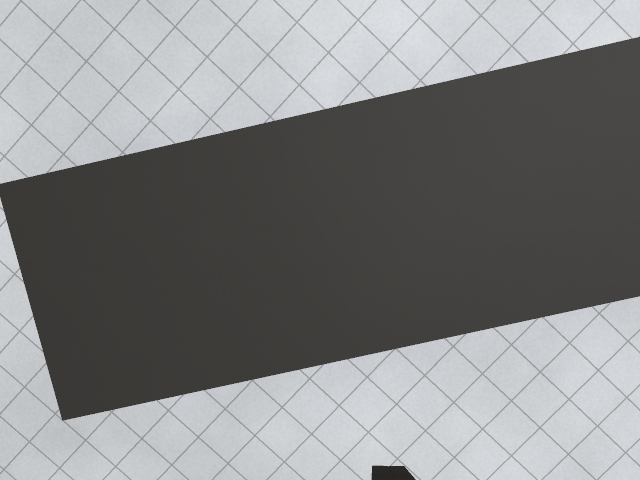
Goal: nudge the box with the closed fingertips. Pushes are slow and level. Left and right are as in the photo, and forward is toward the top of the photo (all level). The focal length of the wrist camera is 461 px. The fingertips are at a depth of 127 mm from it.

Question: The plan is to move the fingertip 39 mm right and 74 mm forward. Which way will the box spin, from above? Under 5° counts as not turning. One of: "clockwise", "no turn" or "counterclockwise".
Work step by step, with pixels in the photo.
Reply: The push goes from (387, 477) to (539, 206).
In the photo, it goes mostly up.
The center of mass is at (338, 233).
The push's line passes right of the center of mass.
Pushing up, right of the center of mass, turns it counterclockwise.
Answer: counterclockwise

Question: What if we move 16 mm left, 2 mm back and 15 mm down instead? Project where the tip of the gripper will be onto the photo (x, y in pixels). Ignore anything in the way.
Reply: (328, 455)
